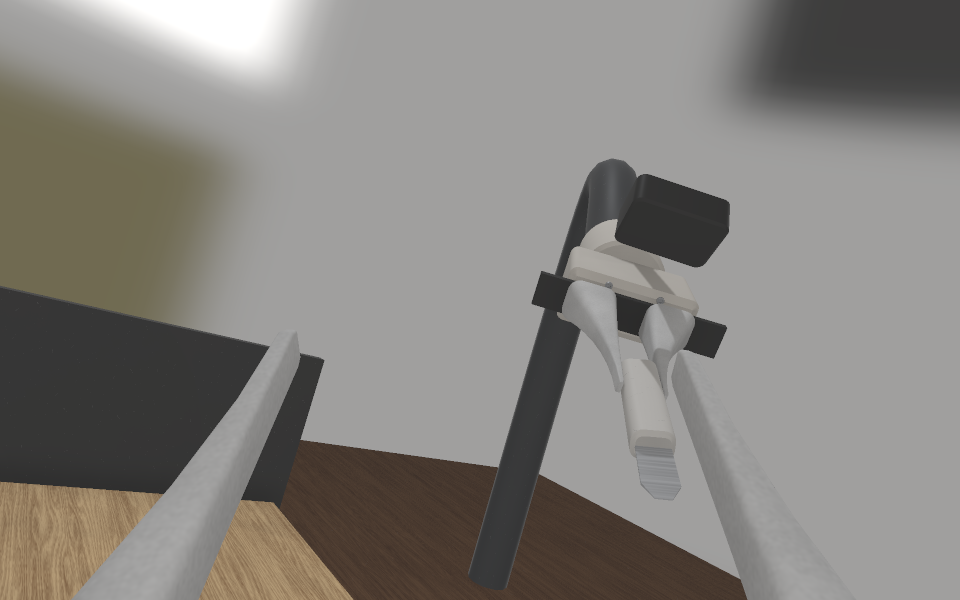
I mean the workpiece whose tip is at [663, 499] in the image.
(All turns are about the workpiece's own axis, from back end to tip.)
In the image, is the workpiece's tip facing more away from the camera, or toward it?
Toward
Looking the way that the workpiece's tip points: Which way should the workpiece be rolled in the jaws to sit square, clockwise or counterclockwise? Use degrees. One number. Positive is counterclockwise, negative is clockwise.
+13
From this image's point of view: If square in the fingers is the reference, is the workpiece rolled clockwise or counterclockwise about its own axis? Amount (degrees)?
Counterclockwise, 13°
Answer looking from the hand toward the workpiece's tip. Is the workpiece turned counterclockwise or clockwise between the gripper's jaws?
Clockwise
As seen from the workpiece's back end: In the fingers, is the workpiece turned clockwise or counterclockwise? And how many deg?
Clockwise, 13°
